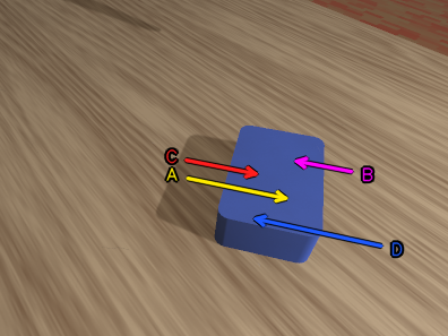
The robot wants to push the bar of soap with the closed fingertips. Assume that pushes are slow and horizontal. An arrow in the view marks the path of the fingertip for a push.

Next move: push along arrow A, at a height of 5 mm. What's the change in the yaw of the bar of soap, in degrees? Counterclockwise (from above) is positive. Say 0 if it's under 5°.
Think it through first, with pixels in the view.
The push goes from (187, 178) to (285, 198).
In the view, it goes mostly right.
The center of mass is at (271, 187). Projected to the push's height, it's at (269, 195).
The push's line passes through the center of mass.
Pushing right, through the center of mass, slides it with almost no turn.
Answer: 0
